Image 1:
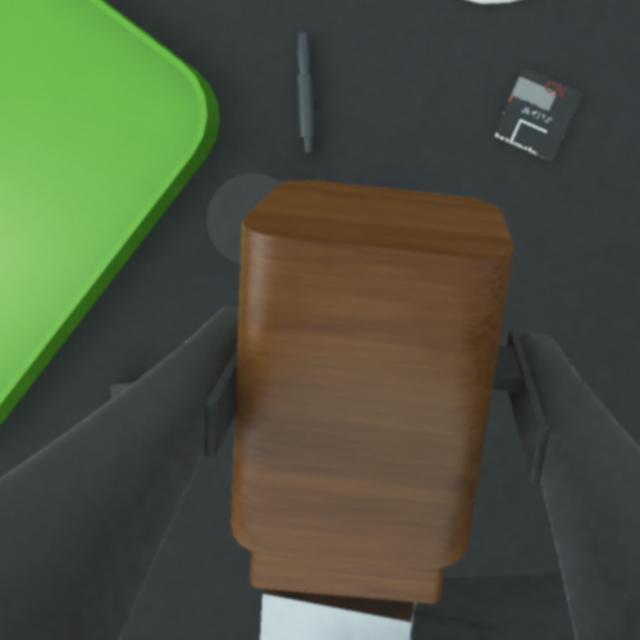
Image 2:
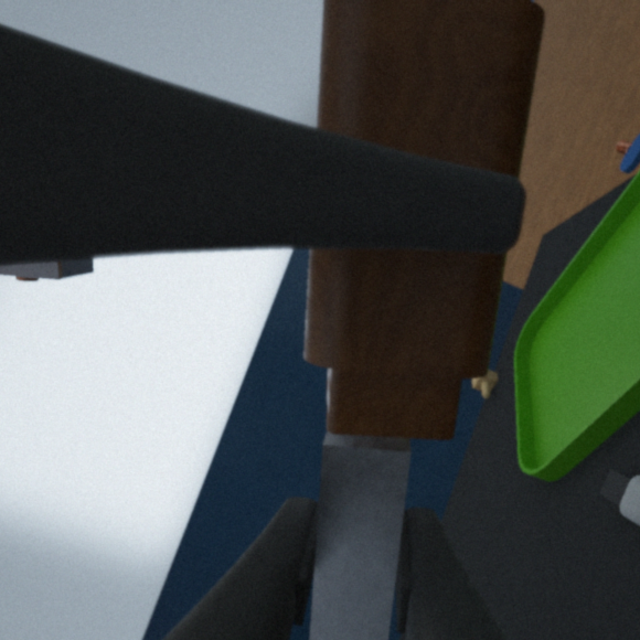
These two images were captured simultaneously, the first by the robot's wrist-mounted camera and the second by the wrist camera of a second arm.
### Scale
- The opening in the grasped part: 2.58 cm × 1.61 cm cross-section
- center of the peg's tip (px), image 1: (347, 568)
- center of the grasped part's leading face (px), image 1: (353, 542)
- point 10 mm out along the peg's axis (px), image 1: (352, 521)
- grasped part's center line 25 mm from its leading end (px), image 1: (364, 420)
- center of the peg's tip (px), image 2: (369, 423)
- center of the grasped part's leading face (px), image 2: (383, 407)
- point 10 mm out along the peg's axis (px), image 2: (374, 373)
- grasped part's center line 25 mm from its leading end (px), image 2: (396, 274)
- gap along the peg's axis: 3.5 mm
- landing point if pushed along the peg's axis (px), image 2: (381, 424)
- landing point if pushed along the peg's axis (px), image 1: (351, 558)
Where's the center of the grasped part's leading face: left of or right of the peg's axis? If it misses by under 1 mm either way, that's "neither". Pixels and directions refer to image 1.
neither
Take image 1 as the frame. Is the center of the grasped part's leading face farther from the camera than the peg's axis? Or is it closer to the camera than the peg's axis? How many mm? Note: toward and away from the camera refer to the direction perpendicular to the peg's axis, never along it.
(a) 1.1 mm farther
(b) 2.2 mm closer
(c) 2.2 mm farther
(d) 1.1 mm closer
c
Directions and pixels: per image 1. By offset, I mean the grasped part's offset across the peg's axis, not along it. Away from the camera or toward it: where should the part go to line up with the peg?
Toward it
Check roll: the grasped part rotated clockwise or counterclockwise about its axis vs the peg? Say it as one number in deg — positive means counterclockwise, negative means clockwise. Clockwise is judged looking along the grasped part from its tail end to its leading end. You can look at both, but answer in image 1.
6.1
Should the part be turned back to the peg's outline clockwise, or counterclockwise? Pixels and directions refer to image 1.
clockwise
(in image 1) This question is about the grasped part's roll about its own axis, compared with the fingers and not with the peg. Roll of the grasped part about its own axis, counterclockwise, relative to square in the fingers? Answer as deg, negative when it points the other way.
-1.3
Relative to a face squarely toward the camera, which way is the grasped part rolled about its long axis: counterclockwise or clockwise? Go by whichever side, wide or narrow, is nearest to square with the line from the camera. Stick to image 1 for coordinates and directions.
clockwise
